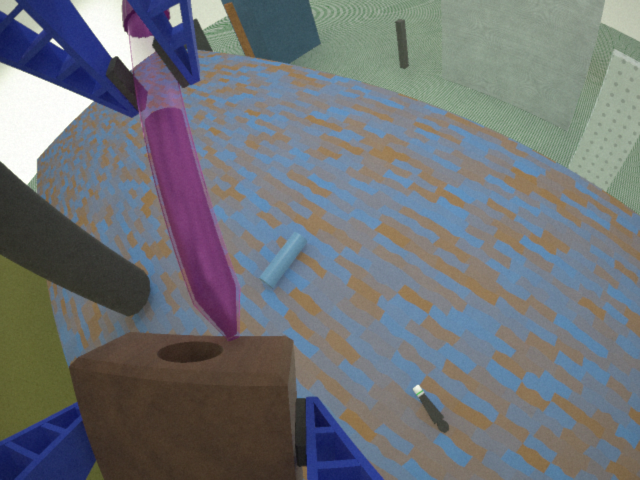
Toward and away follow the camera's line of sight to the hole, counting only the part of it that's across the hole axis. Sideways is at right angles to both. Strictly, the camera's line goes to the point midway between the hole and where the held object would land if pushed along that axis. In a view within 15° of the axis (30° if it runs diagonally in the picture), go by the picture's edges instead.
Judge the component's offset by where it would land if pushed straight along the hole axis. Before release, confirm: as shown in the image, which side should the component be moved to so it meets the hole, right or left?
Left
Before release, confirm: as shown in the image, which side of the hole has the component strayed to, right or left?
Right
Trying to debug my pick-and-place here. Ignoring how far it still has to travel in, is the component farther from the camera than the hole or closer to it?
Farther
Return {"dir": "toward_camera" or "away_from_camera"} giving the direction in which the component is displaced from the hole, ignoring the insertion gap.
{"dir": "away_from_camera"}
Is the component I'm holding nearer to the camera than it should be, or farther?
It's farther than it should be.
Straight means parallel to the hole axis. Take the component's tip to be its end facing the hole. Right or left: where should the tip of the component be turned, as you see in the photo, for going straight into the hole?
left
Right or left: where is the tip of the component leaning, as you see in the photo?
right
